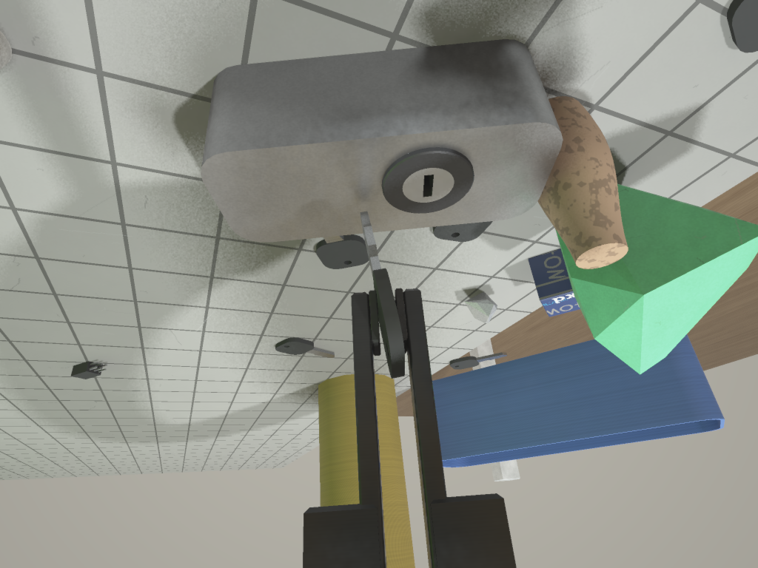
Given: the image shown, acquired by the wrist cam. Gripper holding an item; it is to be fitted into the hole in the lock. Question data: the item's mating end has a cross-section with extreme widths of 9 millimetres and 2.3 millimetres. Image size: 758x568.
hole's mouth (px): (428, 186)
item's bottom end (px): (364, 214)
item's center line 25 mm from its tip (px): (378, 280)
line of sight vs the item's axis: 47°
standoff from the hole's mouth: 1.8 mm
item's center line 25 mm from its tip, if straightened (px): (369, 287)
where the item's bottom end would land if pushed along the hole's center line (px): (363, 209)
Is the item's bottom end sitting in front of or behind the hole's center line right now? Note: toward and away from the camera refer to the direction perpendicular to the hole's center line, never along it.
behind
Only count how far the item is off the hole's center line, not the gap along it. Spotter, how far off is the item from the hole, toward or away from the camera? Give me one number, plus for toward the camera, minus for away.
-7.0 mm
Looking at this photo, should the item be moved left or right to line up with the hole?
It should be moved right.
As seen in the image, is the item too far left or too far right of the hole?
Too far left
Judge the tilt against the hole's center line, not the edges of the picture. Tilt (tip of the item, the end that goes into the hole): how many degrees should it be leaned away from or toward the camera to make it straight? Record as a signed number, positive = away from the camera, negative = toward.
-6°
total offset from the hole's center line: 21.1 mm
